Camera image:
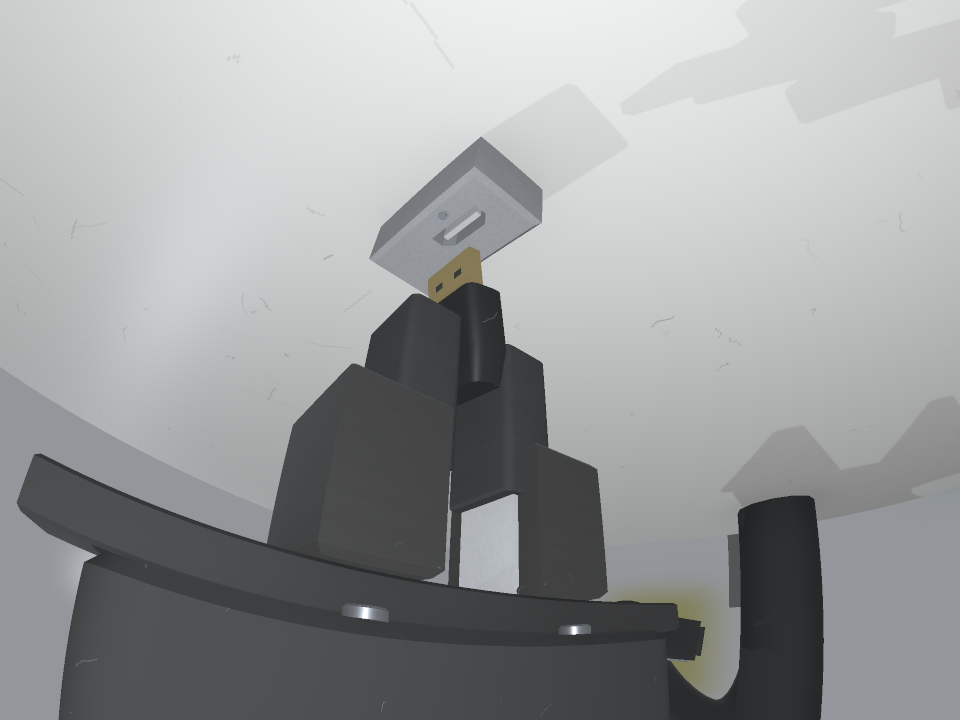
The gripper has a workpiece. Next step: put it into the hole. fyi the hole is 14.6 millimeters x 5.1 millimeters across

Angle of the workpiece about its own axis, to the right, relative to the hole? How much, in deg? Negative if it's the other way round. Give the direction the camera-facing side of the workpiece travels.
-3
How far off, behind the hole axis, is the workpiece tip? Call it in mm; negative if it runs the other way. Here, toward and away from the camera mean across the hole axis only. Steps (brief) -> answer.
Tip at (456, 265), hole at (461, 228)
Gap along the axis ≈ 12.1 mm
Pushed straight in, it lands at (464, 226)
Its miss has a component of 2.6 px toward the viewer
Scale that way ≈ 3.3 px/mm
Offset = 2.6 / 3.3 = 0.8 mm
Answer: -0.8
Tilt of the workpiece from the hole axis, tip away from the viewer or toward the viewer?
toward
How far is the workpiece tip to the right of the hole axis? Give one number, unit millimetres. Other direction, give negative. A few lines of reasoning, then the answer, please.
Tip at (456, 265), hole at (461, 228)
Gap along the axis ≈ 12.1 mm
Pushed straight in, it lands at (464, 226)
Its miss has a component of 2.4 px to the right
Scale that way ≈ 4.53 px/mm
Offset = 2.4 / 4.53 = 0.5 mm
Answer: 0.5
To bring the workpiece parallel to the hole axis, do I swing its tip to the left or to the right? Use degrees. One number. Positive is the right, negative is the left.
12
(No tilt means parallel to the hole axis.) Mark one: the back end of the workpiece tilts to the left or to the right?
right
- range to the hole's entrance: 10.3 cm
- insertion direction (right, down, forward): [0.11, -0.85, 0.52]
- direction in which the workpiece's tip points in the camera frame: [-0.08, -0.93, 0.37]
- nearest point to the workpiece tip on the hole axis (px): (453, 267)
